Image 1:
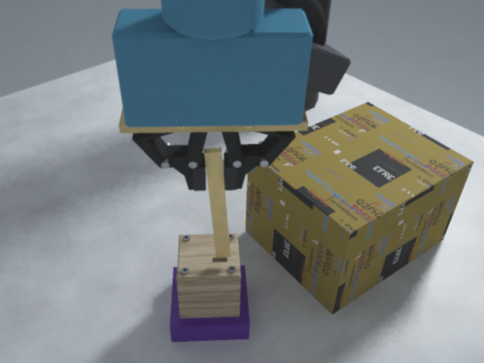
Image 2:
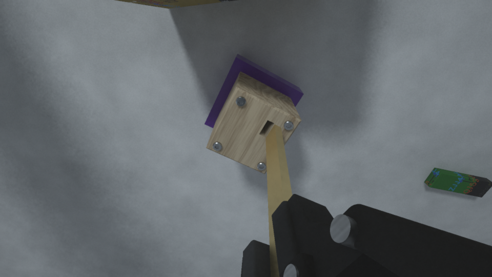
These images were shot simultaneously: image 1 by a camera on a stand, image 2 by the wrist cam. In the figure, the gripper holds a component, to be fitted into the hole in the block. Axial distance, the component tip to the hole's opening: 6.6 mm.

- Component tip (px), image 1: (223, 255)
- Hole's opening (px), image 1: (219, 259)
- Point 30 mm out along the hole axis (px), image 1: (219, 228)
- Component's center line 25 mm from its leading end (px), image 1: (220, 229)
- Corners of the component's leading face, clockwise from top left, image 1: (216, 254), (230, 252), (230, 257), (216, 258)
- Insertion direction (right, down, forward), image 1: [-0.02, 0.77, 0.63]
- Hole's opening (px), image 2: (266, 128)
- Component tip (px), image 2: (273, 132)
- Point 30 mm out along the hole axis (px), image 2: (270, 156)
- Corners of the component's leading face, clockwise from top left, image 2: (274, 123), (281, 127), (271, 140), (265, 137)
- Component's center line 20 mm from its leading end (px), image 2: (275, 153)
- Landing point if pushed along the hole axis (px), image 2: (272, 127)
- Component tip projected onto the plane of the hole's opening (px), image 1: (223, 262)

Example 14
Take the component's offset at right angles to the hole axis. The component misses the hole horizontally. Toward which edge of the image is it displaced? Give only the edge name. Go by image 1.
right

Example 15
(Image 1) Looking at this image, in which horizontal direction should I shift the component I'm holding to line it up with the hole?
To the left.

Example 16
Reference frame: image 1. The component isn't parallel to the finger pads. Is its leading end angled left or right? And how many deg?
4° right

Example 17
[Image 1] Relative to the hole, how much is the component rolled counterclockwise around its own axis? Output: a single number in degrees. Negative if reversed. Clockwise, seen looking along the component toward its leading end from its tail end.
0

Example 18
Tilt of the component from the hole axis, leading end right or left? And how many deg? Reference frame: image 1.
4° right

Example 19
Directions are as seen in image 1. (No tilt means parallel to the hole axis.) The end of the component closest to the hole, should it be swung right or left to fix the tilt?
It should be swung left.

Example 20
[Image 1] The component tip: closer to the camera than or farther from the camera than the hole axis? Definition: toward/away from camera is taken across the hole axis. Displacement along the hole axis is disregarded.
Closer

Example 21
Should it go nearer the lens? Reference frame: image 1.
No
